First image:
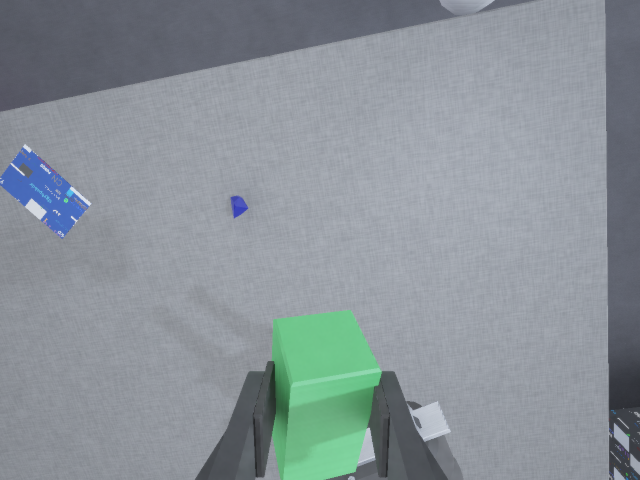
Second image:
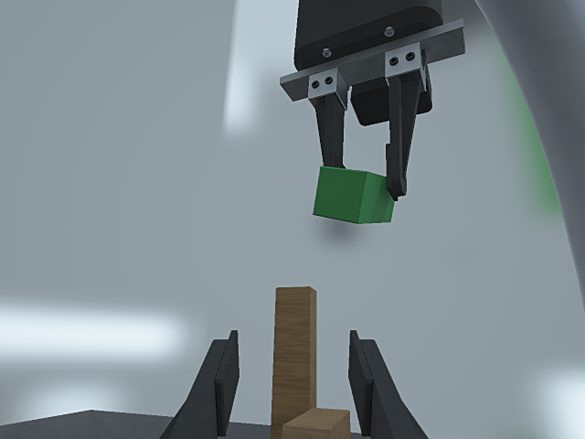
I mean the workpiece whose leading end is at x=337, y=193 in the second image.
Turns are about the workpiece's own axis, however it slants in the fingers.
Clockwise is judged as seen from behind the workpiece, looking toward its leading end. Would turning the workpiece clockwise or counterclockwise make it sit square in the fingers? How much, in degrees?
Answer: 16.0 degrees clockwise

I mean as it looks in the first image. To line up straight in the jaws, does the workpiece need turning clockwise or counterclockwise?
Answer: clockwise
